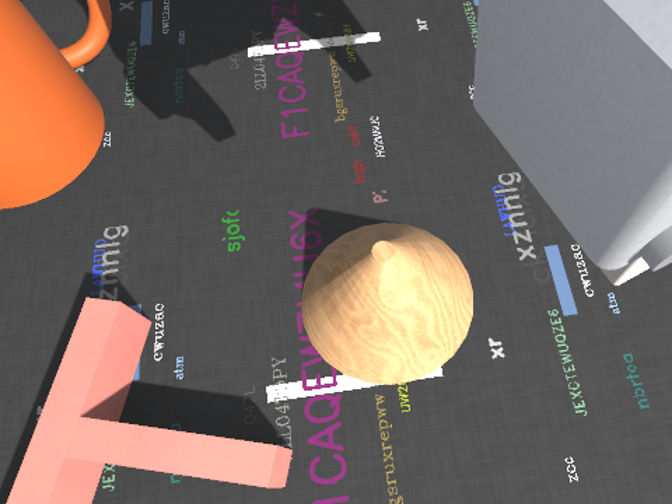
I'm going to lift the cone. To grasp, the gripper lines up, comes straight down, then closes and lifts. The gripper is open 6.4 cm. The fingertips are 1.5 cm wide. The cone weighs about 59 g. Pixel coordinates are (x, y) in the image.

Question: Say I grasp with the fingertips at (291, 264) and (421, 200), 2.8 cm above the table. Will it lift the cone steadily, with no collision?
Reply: No.
